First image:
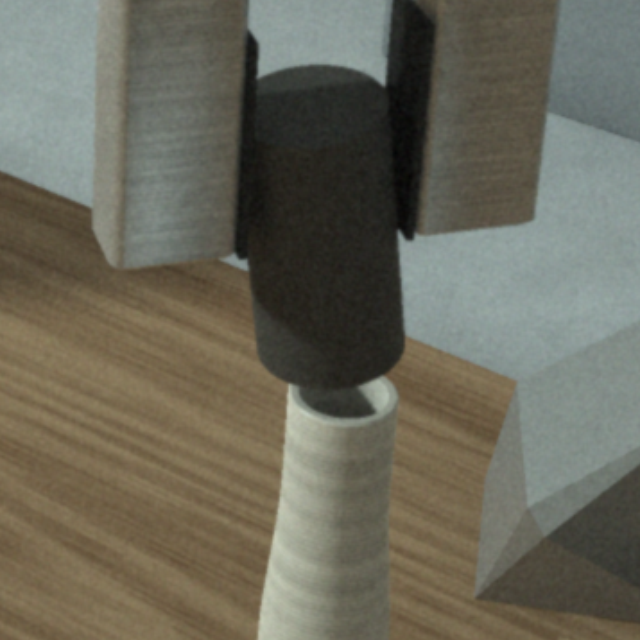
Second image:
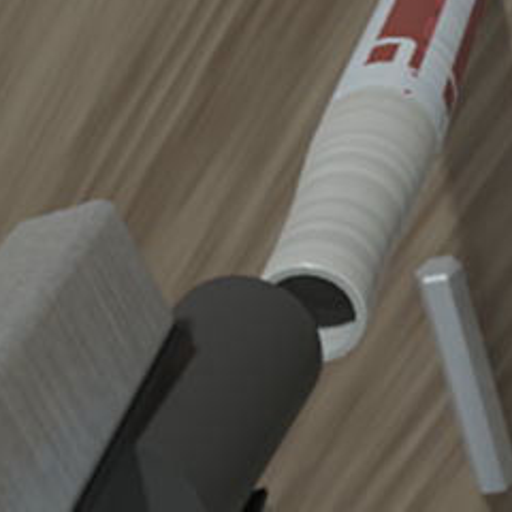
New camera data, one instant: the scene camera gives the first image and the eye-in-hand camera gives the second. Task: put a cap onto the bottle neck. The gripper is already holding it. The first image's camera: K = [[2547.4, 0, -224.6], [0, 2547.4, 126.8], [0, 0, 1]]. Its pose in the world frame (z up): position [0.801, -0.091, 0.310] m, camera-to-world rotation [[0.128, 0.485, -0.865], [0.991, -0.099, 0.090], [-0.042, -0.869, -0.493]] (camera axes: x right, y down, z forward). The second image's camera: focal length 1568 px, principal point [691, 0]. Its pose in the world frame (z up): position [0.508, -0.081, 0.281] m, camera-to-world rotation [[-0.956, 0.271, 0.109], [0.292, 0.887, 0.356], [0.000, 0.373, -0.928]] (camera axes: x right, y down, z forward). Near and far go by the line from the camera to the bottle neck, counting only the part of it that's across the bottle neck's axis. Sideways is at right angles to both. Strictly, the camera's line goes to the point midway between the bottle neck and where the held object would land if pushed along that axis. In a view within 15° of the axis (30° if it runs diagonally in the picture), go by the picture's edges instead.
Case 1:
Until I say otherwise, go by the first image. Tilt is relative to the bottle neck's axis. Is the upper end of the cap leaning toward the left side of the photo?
Yes
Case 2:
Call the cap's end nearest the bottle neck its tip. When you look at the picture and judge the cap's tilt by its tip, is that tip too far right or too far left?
The tip is too far right.
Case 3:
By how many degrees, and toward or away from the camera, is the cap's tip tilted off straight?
4 degrees, away from the camera.
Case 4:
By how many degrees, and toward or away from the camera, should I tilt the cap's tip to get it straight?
4 degrees, toward the camera.
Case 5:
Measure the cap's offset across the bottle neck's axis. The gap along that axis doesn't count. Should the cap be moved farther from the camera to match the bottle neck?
Yes
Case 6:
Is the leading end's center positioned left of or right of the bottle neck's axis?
left
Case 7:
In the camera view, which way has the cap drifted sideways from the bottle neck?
To the left
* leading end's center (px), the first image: [330, 346]
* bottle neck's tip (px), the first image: [343, 392]
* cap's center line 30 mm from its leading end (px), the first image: [311, 118]
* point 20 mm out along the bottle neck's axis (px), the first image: [356, 243]
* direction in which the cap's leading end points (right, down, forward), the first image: [0.18, 0.84, 0.52]
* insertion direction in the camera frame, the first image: [0.04, 0.87, 0.49]
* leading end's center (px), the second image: [244, 347]
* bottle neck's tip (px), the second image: [308, 315]
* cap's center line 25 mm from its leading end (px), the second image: [145, 484]
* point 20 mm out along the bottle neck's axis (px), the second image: [260, 434]
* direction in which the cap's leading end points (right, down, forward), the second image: [0.06, -0.25, 0.97]
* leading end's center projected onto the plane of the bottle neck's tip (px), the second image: [267, 298]
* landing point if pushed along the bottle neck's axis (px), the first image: [325, 412]
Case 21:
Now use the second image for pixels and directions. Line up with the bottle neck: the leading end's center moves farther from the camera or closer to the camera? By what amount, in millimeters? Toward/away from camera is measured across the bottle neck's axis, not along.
farther, 0.2 mm
